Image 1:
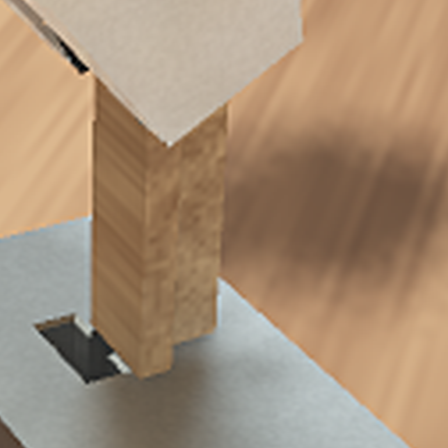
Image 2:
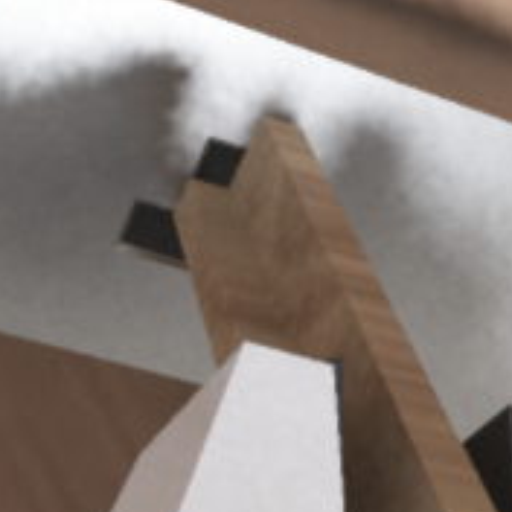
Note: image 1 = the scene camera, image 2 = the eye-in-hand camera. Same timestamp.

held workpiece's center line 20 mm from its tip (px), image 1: (167, 164)
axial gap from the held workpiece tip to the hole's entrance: 1 mm
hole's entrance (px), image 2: (207, 207)
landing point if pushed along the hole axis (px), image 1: (160, 340)
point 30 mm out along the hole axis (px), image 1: (114, 66)
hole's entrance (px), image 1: (112, 338)
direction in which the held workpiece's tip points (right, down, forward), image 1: [-0.04, 0.86, 0.51]
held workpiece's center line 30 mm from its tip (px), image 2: (351, 407)
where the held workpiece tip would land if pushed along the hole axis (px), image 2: (255, 173)
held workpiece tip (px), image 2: (256, 176)
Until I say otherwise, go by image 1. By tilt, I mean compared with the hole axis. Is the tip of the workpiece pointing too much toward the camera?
No
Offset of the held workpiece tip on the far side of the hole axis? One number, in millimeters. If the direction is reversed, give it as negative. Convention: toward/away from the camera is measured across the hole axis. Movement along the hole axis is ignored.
0
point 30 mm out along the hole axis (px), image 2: (266, 436)
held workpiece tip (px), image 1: (161, 336)
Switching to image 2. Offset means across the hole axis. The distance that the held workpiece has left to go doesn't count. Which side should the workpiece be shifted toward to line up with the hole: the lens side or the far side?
the far side
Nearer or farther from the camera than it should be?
nearer
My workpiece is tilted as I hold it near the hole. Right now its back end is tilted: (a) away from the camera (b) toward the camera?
a
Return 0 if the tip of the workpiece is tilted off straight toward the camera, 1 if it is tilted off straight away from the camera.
0
